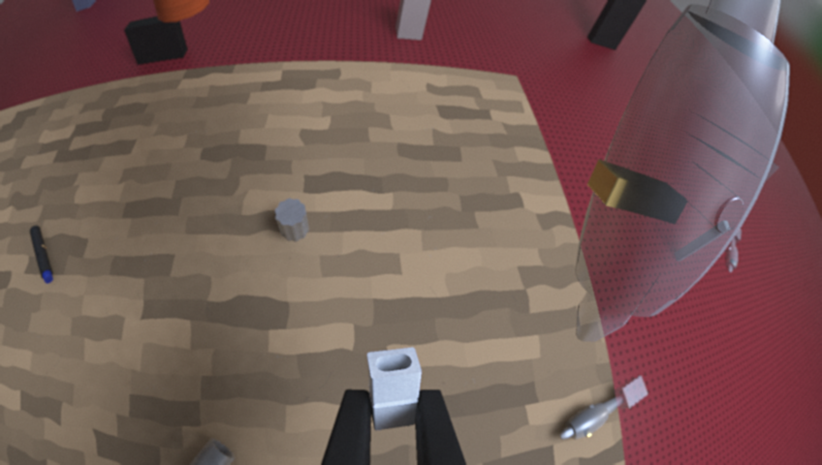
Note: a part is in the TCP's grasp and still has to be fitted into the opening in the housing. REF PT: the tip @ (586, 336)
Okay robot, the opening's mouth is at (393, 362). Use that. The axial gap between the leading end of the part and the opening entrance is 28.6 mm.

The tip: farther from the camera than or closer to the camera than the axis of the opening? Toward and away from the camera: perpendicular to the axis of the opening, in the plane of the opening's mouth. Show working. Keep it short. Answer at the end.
Tip at (586, 336), opening at (393, 362)
Gap along the axis ≈ 28.6 mm
Pushed straight in, it lands at (525, 443)
Its miss has a component of 49.9 px closer to the camera
Scale that way ≈ 4.27 px/mm
Offset = 49.9 / 4.27 = 11.7 mm
=> closer
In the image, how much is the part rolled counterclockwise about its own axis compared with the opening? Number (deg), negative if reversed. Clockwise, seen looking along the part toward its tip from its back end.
-10
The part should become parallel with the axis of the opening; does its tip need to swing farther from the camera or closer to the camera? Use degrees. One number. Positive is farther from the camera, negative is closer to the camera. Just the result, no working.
-1
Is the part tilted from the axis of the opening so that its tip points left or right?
left
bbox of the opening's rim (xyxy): [375, 353, 411, 371]
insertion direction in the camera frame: [-0.05, 0.86, 0.51]
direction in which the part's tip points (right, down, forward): [-0.21, 0.81, 0.55]
